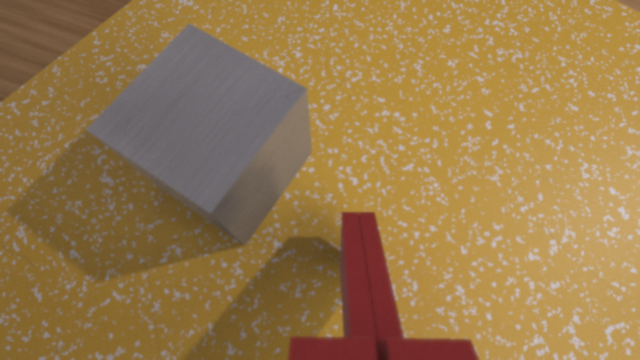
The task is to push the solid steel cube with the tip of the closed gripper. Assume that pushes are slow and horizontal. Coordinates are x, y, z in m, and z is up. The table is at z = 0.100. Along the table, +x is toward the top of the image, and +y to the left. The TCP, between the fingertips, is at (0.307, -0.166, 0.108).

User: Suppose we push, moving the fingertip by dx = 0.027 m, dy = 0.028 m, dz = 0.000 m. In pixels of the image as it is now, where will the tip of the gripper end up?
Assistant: (273, 160)

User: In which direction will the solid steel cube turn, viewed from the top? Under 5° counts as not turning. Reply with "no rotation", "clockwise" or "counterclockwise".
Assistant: counterclockwise
